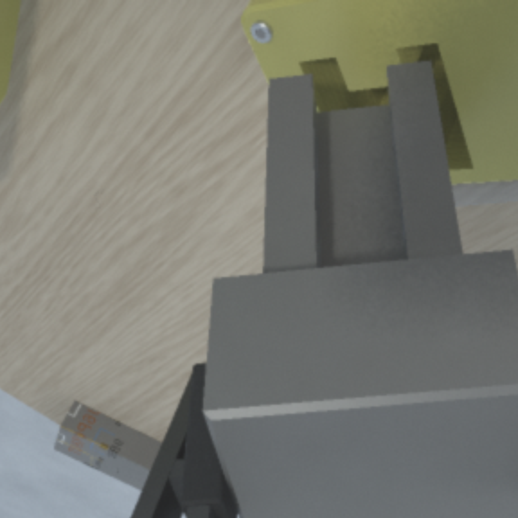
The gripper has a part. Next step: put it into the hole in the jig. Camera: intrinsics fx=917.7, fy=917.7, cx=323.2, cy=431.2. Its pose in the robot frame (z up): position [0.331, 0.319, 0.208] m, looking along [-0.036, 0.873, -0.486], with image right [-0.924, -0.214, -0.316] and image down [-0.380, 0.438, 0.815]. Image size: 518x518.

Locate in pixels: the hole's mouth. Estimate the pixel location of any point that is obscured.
[388, 116]
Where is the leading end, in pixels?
[355, 139]
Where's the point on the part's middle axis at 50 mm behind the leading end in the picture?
[366, 299]
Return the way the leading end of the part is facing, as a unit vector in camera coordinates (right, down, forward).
[-0.02, -0.79, 0.61]
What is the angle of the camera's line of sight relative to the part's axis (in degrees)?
35°
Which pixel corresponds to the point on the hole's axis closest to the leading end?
[366, 166]
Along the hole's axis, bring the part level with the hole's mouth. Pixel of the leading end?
[378, 89]
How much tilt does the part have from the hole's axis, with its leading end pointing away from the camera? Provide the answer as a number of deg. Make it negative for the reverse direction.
13
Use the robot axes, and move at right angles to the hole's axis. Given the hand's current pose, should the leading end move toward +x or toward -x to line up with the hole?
-x
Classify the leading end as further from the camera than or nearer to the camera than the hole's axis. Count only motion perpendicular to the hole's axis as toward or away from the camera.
nearer
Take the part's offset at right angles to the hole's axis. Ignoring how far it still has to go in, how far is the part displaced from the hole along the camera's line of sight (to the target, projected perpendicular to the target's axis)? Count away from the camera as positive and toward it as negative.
-5.9 mm
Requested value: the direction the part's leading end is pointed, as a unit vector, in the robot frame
[0.30, 0.19, -0.94]
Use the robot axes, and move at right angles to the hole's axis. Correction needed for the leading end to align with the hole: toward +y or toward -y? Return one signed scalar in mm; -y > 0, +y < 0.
-6.2
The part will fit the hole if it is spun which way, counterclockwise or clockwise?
counterclockwise
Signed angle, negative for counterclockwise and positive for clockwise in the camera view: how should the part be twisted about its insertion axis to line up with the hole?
-14°
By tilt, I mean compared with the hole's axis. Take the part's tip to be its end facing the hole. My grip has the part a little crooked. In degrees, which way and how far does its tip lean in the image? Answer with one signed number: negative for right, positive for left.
17°
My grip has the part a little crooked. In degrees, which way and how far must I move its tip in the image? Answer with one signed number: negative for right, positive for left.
-17°
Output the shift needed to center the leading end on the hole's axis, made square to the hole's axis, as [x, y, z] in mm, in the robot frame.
[-4.2, 6.2, 0.0]
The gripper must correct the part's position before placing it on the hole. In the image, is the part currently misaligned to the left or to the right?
To the left
